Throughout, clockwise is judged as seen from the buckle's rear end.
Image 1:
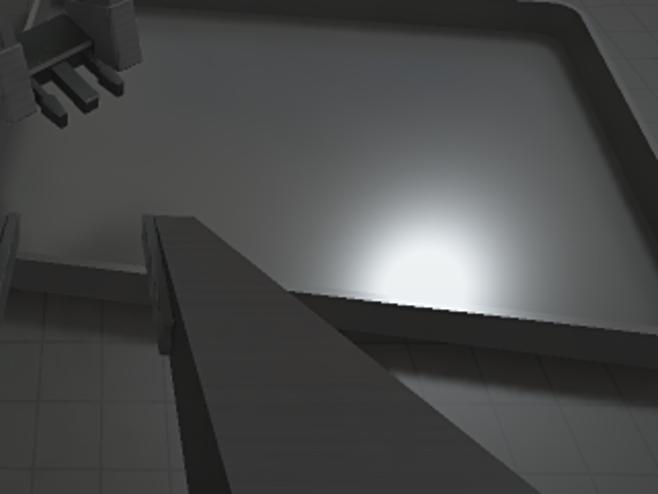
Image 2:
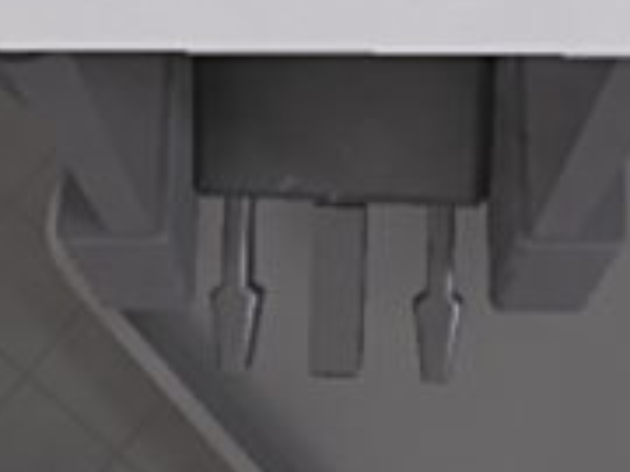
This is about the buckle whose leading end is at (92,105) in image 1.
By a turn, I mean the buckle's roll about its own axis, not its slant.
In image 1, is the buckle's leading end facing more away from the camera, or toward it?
toward

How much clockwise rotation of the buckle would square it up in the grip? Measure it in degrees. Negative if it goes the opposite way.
-6

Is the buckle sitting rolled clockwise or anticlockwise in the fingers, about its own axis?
clockwise
